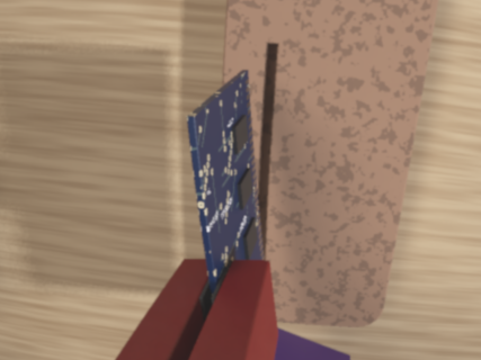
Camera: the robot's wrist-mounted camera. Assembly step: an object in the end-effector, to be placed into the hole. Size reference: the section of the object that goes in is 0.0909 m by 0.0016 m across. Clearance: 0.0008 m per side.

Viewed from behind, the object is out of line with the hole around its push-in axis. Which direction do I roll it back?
Clockwise

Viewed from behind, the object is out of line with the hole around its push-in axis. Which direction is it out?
Counterclockwise

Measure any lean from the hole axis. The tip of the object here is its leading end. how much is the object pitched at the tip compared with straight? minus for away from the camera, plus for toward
-5°

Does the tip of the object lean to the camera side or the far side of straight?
It leans to the far side, by 5°.

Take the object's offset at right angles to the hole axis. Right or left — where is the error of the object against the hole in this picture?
Right

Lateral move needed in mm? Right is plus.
-0.9 mm

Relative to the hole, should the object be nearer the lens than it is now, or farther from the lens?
Nearer

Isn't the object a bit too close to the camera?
No

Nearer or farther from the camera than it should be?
farther

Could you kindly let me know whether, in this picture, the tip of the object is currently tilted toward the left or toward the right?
The tip is tilted toward the right.

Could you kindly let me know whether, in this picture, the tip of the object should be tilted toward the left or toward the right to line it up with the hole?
The tip should be tilted toward the left.
